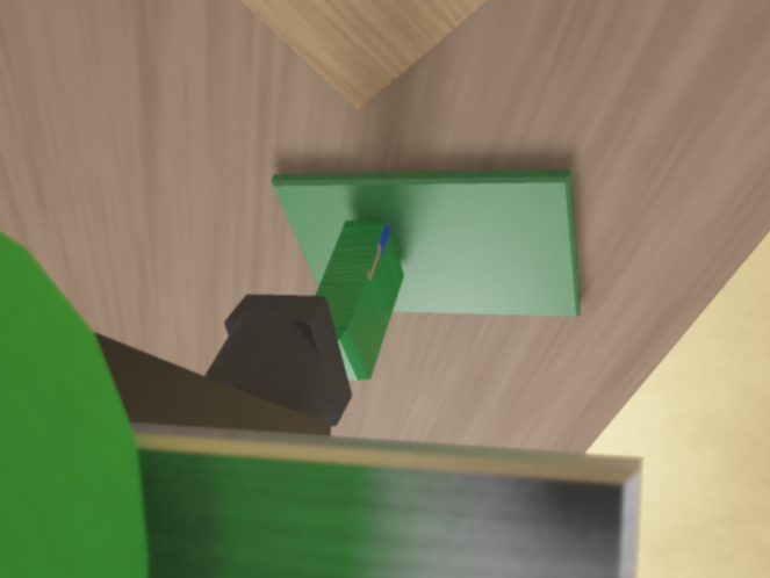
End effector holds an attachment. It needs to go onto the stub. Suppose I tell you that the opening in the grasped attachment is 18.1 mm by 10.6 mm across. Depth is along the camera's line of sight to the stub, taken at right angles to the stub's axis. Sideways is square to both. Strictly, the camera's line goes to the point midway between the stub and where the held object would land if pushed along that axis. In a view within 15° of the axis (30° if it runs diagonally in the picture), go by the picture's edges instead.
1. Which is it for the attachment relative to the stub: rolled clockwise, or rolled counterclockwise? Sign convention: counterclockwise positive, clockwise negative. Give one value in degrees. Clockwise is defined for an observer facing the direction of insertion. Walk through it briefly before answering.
Across its leading end, its midline runs from [261, 345] to [341, 349]
Matched to the stub, that would run from [261, 345] to [341, 349]
So it's rolled about 0°
Answer: 0
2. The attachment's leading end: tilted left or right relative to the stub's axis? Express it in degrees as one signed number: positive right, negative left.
+7
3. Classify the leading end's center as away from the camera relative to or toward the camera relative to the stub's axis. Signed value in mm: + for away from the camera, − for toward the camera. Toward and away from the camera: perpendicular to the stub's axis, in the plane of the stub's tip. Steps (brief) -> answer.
Leading end at [300, 347], stub at [335, 360]
Gap along the axis ≈ 9.5 mm
Pushed straight on, it lands at [315, 311]
Its miss has a component of 39.1 px toward the camera
Scale that way ≈ 2.83 px/mm
Offset = 39.1 / 2.83 = 13.8 mm
Answer: -13.8
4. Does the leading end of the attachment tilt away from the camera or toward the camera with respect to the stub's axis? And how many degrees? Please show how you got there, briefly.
If it were straight, the attachment would be seen about 56° from end-on
It's seen about 44° from end-on
Its rear end leans 56 - 44 = 12° toward the camera, so its leading end points away from the camera
Answer: away, 12 degrees
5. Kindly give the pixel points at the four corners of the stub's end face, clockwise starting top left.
[311, 339], [339, 340], [357, 380], [331, 379]
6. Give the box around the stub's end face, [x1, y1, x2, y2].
[311, 339, 357, 380]
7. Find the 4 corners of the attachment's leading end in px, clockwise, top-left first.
[243, 292], [326, 294], [354, 398], [277, 394]
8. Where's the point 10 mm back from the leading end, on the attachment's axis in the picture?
[279, 379]
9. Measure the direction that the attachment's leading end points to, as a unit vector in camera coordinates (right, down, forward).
[0.21, -0.63, 0.75]
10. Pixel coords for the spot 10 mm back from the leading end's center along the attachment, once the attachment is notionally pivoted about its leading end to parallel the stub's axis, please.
[284, 388]
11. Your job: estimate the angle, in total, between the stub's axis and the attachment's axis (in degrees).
14 degrees
